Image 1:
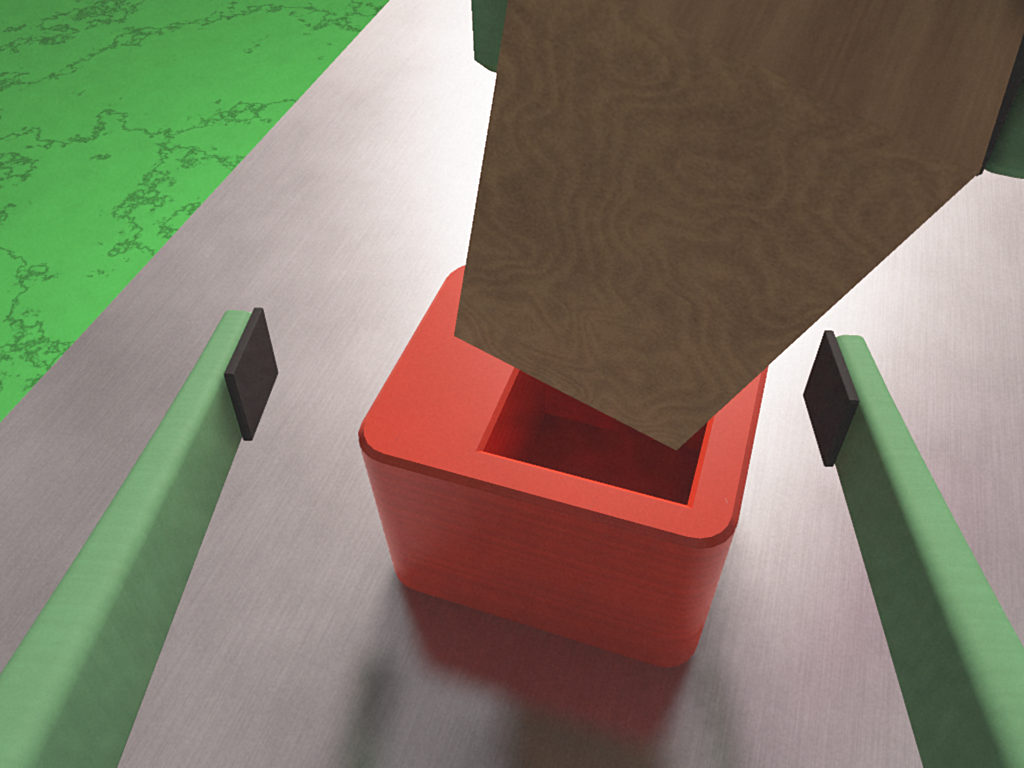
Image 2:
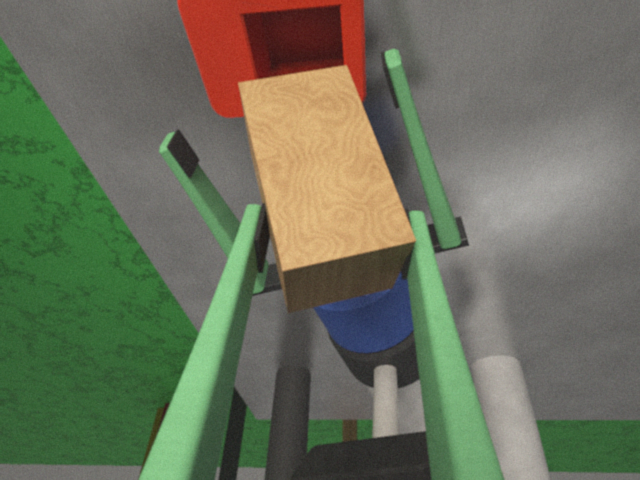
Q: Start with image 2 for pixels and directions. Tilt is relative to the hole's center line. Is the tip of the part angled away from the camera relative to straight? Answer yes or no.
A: no
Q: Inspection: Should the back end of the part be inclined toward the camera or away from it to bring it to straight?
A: The back end should be inclined 11° toward the camera.
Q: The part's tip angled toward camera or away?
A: toward
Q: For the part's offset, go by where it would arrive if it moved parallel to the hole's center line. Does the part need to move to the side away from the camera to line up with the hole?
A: No
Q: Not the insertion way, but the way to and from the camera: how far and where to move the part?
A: 5 mm closer to the camera
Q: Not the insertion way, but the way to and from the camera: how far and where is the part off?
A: 5 mm too far from the camera
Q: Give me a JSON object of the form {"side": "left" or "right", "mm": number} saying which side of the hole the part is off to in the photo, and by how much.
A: {"side": "right", "mm": 2}
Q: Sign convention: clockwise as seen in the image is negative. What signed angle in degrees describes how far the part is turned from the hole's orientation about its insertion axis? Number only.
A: -6
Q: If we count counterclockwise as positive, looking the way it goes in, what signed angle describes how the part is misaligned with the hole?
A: -6°
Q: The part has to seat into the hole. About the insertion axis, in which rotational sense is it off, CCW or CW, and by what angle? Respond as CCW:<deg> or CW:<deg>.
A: CW:6
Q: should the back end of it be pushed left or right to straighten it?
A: left
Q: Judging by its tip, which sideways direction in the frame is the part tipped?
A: Left
